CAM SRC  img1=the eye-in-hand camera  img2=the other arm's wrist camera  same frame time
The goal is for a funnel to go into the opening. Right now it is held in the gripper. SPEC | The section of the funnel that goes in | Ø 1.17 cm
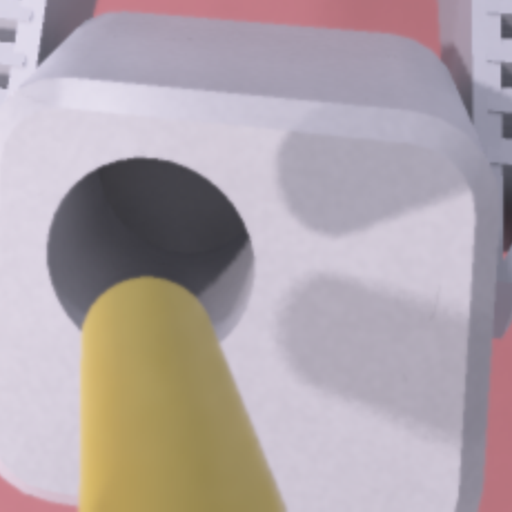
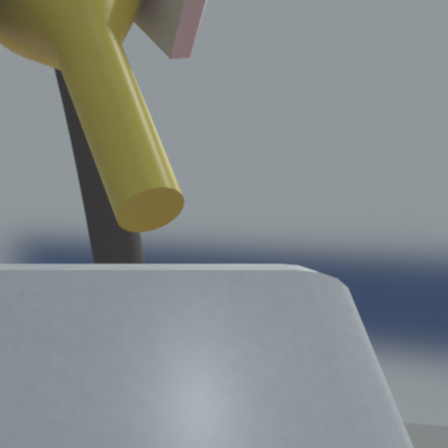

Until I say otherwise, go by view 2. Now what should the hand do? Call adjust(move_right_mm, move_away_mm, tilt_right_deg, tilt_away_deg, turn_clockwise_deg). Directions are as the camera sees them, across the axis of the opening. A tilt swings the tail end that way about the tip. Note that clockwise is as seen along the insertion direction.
adjust(1.9, 0.6, 11, 4, 0)
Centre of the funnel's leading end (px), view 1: [147, 343]
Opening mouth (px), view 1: [148, 260]
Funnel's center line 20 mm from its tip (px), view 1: [176, 493]
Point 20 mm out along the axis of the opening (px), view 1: [110, 365]
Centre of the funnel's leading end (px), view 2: [150, 210]
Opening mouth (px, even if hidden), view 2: [182, 323]
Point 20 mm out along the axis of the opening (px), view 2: [162, 191]
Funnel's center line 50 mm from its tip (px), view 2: [73, 13]
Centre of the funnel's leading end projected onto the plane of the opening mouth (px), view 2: [165, 323]
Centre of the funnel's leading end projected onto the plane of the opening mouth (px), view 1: [173, 261]
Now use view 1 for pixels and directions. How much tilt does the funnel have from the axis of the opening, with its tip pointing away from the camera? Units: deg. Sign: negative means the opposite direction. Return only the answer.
4
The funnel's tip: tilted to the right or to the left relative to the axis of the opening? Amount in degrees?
Left, 11 degrees
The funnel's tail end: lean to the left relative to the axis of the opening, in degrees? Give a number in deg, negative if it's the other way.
-11
